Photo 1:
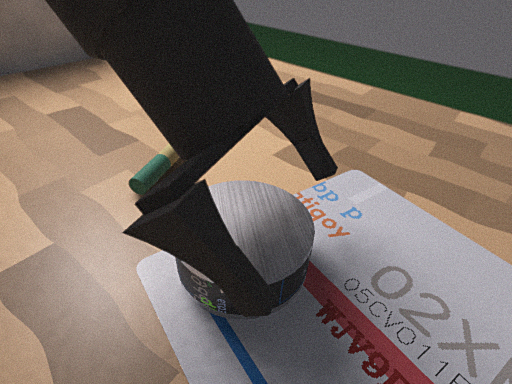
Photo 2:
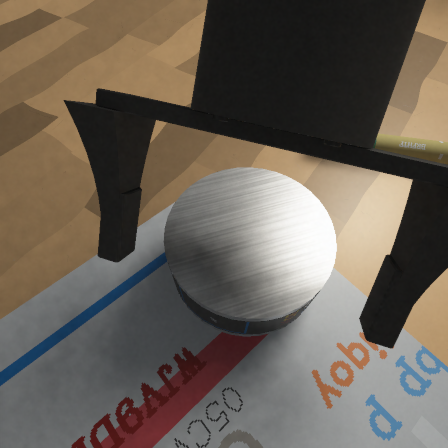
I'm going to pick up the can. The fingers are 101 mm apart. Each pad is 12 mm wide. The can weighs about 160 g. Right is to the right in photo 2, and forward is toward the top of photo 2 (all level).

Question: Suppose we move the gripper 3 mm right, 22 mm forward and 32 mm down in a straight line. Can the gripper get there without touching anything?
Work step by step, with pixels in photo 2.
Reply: Path of the gripper's tip: (237, 290) to (238, 271)
Height above the table: 45 mm to 12 mm
Nothing is in the way.
Answer: Yes.
